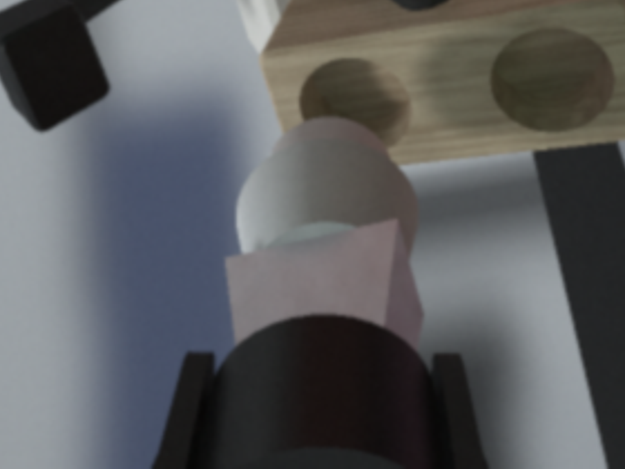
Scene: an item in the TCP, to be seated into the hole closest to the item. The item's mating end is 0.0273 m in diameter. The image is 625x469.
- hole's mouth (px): (354, 107)
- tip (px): (329, 169)
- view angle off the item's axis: 35°
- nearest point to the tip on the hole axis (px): (337, 173)
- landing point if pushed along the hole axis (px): (348, 104)
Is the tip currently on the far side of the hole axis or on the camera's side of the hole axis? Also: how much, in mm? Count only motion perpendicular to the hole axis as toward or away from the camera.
1 mm to the camera's side
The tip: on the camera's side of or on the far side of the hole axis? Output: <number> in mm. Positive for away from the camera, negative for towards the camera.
-1
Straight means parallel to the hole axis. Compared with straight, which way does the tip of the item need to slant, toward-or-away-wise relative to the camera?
Toward the camera
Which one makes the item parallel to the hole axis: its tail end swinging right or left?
left
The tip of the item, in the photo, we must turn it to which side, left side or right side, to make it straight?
right
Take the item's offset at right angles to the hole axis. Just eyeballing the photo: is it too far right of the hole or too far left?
It's too far left.
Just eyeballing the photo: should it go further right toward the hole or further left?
It should go further right.
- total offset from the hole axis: 2 mm
